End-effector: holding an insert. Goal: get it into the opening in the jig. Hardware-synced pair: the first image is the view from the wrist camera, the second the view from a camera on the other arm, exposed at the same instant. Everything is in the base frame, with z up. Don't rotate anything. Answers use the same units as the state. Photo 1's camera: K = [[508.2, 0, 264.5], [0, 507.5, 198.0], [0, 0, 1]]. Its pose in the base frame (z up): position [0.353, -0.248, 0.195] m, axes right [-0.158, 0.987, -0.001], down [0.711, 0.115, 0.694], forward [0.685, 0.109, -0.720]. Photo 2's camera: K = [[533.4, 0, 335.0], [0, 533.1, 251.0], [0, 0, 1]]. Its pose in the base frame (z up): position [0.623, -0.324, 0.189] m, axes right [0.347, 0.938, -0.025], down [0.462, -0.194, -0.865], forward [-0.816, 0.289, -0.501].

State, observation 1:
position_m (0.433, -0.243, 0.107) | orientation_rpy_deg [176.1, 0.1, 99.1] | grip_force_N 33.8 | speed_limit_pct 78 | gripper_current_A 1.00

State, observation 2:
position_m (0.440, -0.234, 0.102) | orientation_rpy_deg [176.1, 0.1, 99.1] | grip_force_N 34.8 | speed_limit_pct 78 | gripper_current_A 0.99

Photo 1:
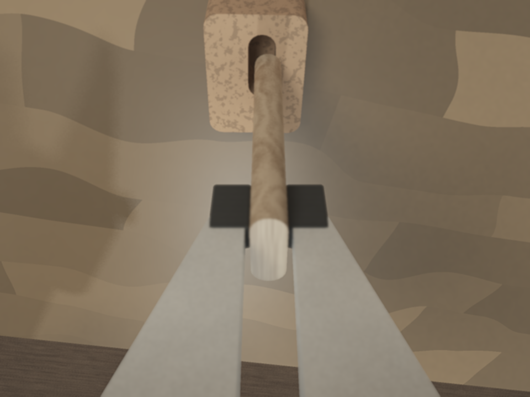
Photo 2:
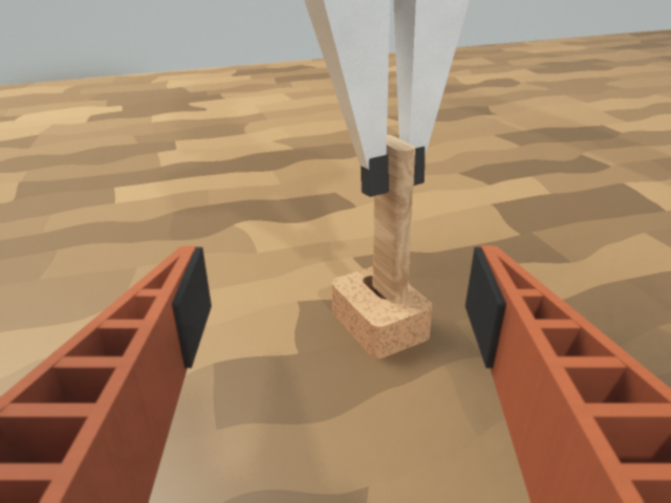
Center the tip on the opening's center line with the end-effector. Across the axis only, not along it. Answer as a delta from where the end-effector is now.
(-0.006, -0.003, 0.000)

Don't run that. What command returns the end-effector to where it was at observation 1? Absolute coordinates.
(0.433, -0.243, 0.107)
